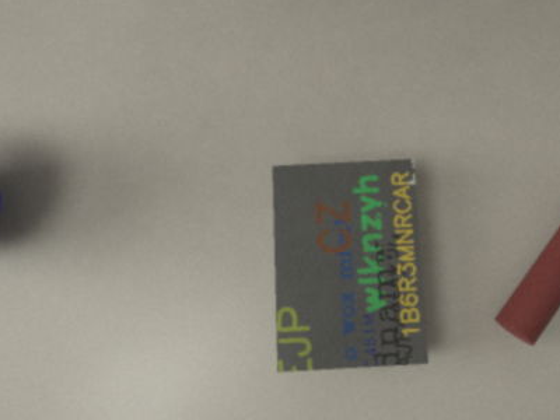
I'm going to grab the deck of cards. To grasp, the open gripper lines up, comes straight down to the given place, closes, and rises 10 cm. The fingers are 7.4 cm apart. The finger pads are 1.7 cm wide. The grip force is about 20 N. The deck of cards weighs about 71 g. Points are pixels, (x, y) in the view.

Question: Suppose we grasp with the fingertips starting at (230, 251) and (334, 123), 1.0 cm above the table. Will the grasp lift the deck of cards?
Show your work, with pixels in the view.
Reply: Way in: clear.
The fingers overlap it by 0.8 cm from their tips.
They meet a corner or a slope.
That's too steep for friction to hold.
Answer: No
